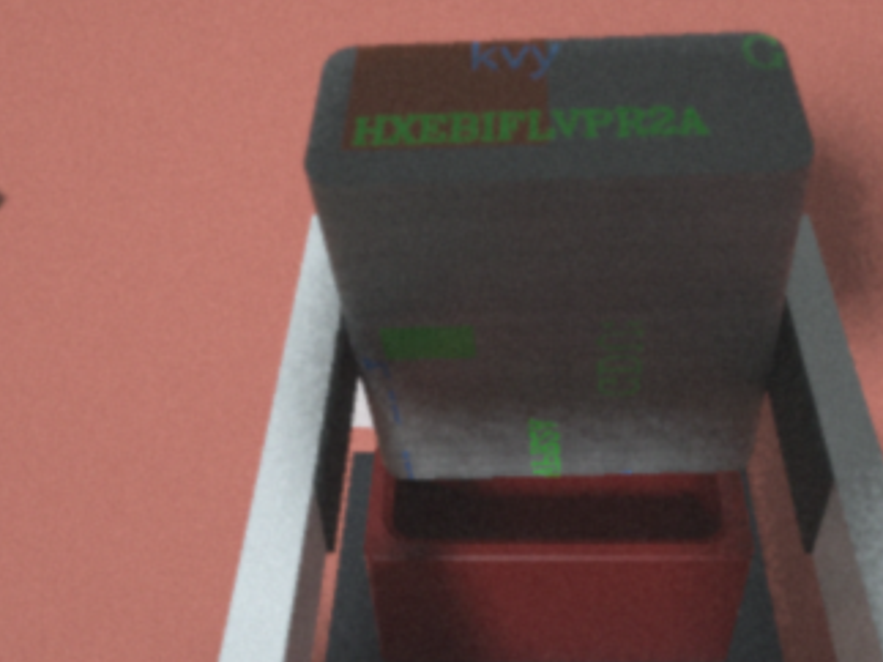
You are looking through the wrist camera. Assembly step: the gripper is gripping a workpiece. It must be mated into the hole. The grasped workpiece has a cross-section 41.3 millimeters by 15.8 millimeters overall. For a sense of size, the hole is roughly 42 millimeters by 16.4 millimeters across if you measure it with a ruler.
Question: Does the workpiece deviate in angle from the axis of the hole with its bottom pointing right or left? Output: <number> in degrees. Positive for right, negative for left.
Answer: +2

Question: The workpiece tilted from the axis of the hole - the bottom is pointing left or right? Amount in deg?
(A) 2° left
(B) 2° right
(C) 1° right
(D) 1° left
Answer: B

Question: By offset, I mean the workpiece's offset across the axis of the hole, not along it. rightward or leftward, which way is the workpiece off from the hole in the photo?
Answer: rightward

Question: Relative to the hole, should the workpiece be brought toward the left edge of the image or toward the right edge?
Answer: It should be brought toward the left edge.

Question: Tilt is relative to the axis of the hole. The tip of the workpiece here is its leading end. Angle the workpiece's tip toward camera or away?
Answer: toward

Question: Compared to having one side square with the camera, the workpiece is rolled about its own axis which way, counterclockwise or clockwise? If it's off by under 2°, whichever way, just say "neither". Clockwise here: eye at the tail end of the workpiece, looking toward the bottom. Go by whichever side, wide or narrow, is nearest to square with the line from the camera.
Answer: neither

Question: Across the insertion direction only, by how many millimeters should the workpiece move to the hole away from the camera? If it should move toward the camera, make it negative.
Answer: +4.5 mm

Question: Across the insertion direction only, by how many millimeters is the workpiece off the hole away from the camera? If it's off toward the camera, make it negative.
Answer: -4.5 mm
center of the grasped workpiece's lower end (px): (564, 403)
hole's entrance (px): (556, 467)
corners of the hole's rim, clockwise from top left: (400, 408), (707, 408), (728, 533), (388, 533)
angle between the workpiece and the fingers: 85°
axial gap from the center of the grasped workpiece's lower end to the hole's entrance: 21.4 mm
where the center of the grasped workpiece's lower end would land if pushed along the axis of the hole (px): (559, 502)
